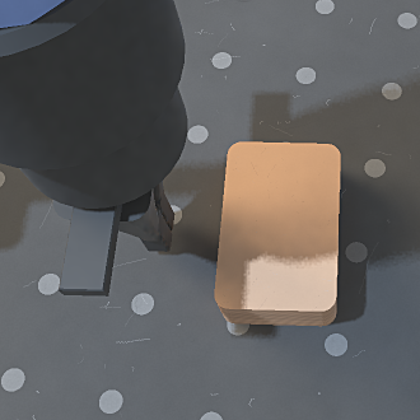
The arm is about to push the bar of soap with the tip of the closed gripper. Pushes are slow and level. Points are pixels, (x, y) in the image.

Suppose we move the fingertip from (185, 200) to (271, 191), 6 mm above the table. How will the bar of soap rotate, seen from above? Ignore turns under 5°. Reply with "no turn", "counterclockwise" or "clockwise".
clockwise
